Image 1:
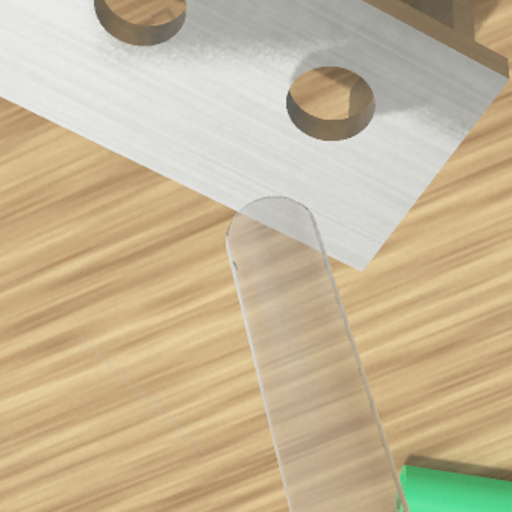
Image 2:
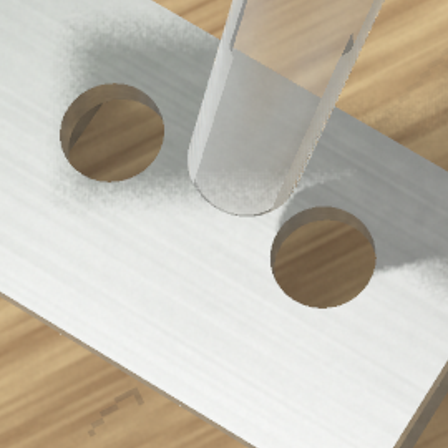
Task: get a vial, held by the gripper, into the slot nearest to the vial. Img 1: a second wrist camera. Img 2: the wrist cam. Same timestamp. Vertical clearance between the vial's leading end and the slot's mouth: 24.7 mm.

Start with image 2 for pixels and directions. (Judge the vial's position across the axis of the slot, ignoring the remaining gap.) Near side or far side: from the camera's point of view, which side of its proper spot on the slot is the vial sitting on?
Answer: Far side
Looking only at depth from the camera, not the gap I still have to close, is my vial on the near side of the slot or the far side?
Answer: It's on the far side.
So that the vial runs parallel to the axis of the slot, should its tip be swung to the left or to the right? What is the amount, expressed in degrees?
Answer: 13° right
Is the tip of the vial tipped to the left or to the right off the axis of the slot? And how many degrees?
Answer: 13° left
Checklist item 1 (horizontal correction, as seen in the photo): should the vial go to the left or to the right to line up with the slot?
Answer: Right
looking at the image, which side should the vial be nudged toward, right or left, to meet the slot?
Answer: right
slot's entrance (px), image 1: (330,104)
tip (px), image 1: (270,230)
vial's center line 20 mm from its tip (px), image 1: (305,354)
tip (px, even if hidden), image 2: (243,166)
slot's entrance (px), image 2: (323,257)
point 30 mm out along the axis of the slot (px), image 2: (299,153)
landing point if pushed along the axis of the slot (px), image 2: (270,250)
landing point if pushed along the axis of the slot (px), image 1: (285,99)
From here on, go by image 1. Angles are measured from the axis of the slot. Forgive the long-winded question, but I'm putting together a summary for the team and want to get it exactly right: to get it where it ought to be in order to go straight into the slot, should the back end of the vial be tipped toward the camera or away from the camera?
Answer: Away
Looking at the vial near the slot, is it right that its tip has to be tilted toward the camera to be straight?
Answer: Yes
